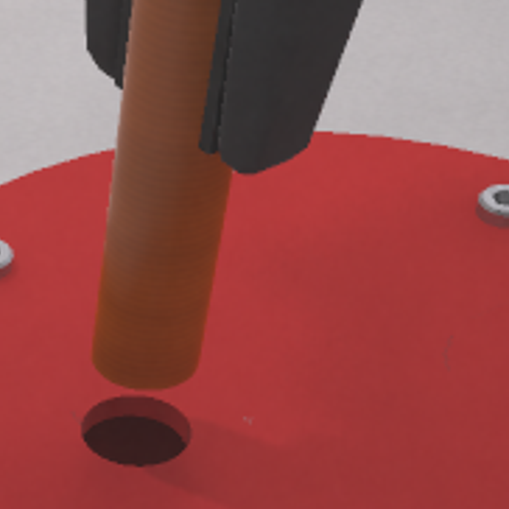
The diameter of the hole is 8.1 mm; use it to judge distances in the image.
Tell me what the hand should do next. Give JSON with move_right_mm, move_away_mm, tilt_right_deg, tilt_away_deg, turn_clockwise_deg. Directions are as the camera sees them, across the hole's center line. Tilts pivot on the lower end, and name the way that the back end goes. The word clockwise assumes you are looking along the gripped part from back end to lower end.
{"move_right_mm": 0.1, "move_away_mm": 0.1, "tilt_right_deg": 0, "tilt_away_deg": 0, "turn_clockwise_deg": 0}
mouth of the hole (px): (135, 430)
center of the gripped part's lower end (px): (145, 356)
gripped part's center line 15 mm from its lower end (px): (173, 165)
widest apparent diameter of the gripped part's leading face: 108 px
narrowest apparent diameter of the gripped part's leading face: 67 px
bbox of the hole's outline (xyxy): [80, 395, 191, 466]
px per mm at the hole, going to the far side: 8.8
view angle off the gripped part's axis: 53 deg
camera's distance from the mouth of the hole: 14.8 cm
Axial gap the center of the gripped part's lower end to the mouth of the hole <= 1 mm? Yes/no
no
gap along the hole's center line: 0.67 cm
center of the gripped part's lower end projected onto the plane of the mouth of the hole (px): (134, 430)
